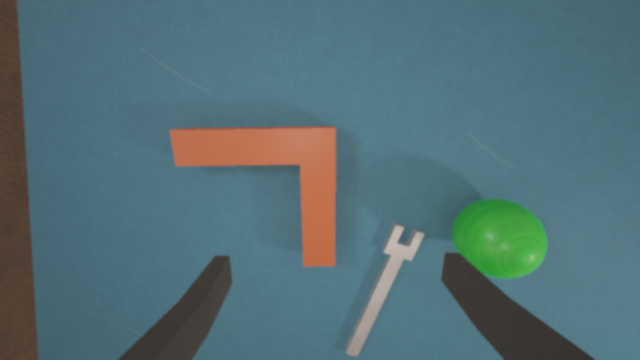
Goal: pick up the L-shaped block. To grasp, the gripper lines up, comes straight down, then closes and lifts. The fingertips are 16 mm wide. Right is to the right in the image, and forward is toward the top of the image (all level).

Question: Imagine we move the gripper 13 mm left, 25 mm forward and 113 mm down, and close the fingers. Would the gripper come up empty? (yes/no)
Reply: yes
